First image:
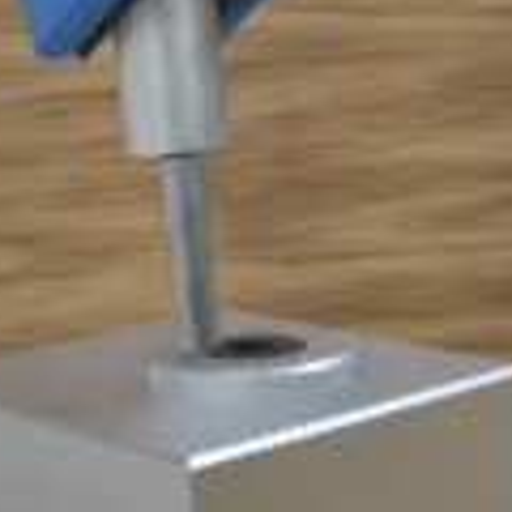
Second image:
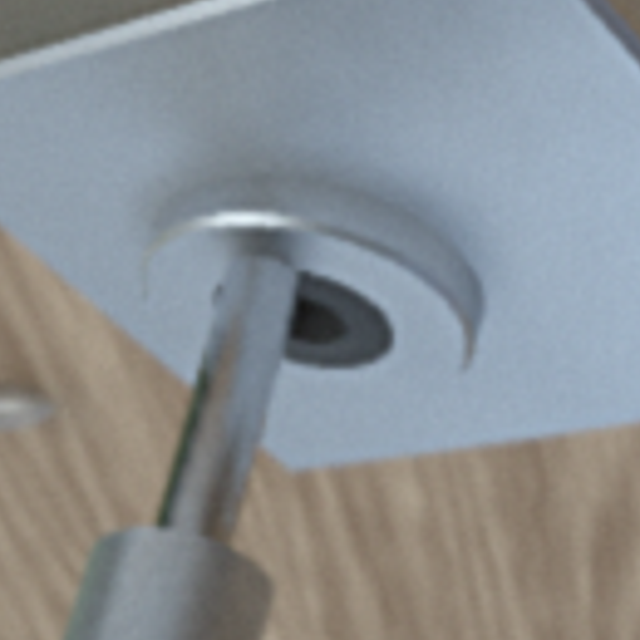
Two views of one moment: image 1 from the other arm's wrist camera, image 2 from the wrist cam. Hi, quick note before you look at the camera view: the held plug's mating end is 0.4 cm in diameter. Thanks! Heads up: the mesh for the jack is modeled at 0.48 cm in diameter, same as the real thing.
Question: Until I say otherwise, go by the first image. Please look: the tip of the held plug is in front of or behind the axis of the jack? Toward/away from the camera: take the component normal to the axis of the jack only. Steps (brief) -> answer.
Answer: The first image: leading end at (199, 353), jack at (252, 347)
The second image: leading end at (265, 268), jack at (303, 319)
Let g be the gap along the axis, d the offset away from the first image's camera, and s the offset to the right in the first image
s ≈ -4.7 mm
In the first image it looks -0.3 mm out along the axis: 0.97 g + 0.22 d = -0.3
In the second image it looks -2.7 mm across the axis (right is positive): 1.0 d + 0.09 s = -2.7
Solving: g = 0.2 mm, d = -2.3 mm
Answer: in front

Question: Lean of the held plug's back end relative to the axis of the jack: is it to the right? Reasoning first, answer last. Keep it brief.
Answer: Leading end at (199, 353)
30 mm back along its center line: (164, 11)
If it were straight, that would be at (179, 10)
The difference has a component of 15.4 px to the left
At about 11.65 px/mm, that's 15.4 / 11.65 = 1.3 mm
Its back end leans asin(1.3 / 30) = 2° that way, so its leading end points to the right
Answer: no

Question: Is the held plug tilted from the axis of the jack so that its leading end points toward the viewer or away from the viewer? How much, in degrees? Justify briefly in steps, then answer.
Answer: If it were straight, the held plug would be seen about 77° from end-on
It's seen about 80° from end-on
Its back end leans 80 - 77 = 3° away from the viewer, so its leading end points toward the viewer
Answer: toward, 3°
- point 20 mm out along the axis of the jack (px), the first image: (240, 123)
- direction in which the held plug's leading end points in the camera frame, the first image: [0.12, 0.98, 0.18]
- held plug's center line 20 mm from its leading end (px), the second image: (172, 611)
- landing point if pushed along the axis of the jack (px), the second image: (266, 264)
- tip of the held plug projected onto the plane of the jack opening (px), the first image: (199, 355)
